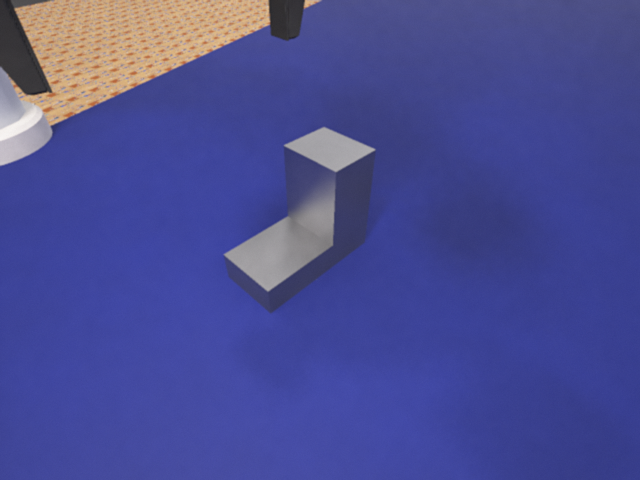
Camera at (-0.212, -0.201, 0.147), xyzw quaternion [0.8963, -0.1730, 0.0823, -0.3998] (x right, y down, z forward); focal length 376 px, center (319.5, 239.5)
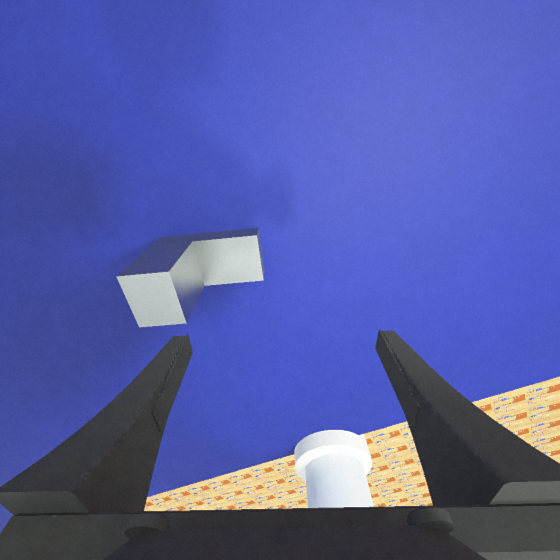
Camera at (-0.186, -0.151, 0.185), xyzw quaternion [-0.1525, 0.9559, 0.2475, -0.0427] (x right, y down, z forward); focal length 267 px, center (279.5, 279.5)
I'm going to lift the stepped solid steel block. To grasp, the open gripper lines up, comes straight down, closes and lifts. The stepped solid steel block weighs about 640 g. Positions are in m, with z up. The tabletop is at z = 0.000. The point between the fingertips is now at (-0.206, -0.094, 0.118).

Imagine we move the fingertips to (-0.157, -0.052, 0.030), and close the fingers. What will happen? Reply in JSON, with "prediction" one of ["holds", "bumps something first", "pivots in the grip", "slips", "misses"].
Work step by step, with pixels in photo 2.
Open fingertips: (143, 279) and (235, 276)
Their height above the table: 0.030 m
Way in: clear.
The fingers overlap it by 0.030 m from their tips.
Width at the pads: 0.028 m
Once gripped, the pads press on it head-on.
Weight: about 640 g
Center of mass: (190, 269), 0.010 m horizontally from the middle of where it's gripped
The pads can hold that.
Answer: {"prediction": "holds"}

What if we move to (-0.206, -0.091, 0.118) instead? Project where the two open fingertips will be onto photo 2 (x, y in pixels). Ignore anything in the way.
(189, 351) and (371, 346)

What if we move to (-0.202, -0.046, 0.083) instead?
(187, 361) and (304, 358)

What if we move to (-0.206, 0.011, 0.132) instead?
(146, 528) and (277, 525)
